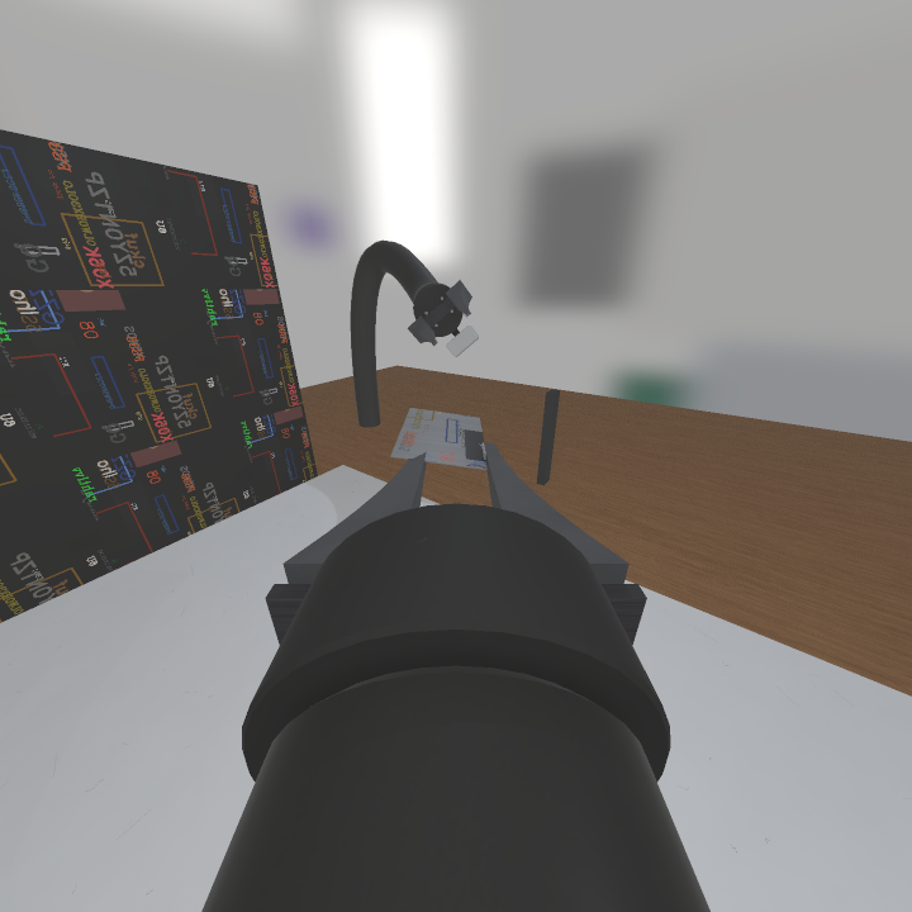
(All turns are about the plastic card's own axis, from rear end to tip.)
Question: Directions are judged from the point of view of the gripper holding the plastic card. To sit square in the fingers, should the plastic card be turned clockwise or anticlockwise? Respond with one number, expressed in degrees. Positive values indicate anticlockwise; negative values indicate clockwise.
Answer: 9
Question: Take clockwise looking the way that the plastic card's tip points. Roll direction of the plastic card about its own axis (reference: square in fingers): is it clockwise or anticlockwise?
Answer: clockwise
